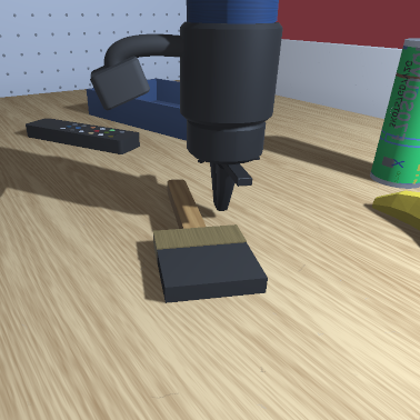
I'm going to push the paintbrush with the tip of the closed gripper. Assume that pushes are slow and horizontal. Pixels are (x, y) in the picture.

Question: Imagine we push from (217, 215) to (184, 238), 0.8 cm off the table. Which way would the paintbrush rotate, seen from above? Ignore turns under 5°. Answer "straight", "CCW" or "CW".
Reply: CCW
